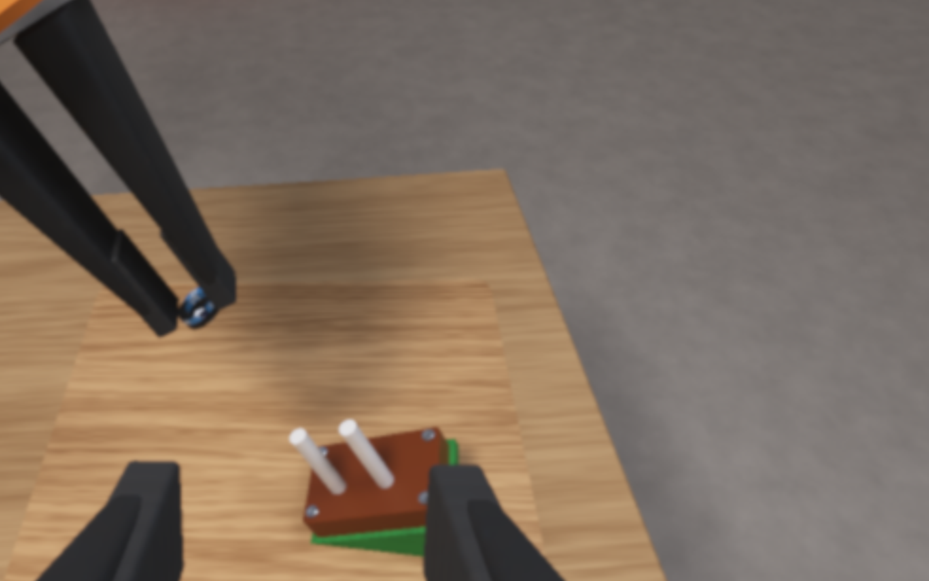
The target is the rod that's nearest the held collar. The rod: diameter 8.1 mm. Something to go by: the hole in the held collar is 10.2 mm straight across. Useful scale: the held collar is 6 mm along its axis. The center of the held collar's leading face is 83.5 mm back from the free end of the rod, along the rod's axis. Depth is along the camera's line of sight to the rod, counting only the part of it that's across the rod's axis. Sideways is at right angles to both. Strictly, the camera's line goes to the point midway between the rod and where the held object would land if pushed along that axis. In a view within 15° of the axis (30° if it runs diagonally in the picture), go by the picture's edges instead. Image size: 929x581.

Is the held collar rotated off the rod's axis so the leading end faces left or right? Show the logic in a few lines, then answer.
Leading end at (205, 312)
10 mm back along its center line: (188, 296)
If it were straight, that would be at (191, 294)
The difference has a component of 3.4 px left
At about 2.62 px/mm, that's 3.4 / 2.62 = 1.3 mm
Its rear end leans asin(1.3 / 10) = 7° that way, so its leading end points right
=> Right

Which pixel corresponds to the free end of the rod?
(297, 436)

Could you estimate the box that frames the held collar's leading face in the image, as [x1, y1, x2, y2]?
[188, 294, 222, 330]

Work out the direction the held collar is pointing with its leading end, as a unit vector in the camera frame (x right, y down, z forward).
[0.56, 0.59, 0.58]

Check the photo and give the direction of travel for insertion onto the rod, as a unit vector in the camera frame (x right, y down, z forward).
[0.45, 0.65, 0.61]

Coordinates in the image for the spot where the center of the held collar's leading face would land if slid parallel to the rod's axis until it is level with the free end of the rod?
(302, 434)
